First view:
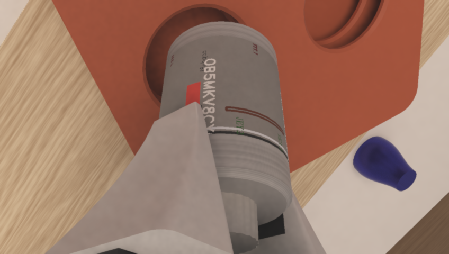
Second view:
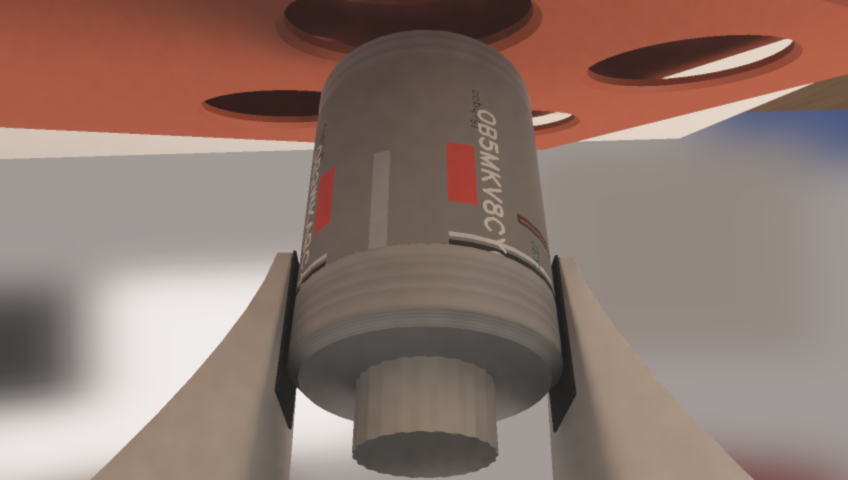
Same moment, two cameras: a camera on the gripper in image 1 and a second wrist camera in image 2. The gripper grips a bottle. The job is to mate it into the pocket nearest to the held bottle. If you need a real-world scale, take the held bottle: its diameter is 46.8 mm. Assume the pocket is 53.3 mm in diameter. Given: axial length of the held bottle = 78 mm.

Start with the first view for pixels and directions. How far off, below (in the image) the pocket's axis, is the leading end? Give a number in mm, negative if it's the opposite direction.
-6.7
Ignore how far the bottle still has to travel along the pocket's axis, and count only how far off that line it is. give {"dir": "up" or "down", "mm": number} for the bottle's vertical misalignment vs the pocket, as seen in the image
{"dir": "up", "mm": 6.7}
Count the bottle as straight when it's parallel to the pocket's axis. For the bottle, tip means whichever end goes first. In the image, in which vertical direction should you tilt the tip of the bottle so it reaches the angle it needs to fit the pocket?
Down
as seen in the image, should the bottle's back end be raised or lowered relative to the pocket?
it should be raised.
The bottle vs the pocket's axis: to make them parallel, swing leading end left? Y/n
Yes
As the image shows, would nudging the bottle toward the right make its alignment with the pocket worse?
Yes
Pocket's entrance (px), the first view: (202, 65)
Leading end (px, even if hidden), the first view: (221, 62)
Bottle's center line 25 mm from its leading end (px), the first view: (221, 108)
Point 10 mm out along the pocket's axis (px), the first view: (210, 73)
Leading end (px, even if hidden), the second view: (424, 109)
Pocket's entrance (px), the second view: (409, 29)
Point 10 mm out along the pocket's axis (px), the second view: (411, 75)
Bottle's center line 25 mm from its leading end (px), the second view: (424, 196)
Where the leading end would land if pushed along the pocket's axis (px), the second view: (422, 39)
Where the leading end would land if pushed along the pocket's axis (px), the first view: (207, 51)
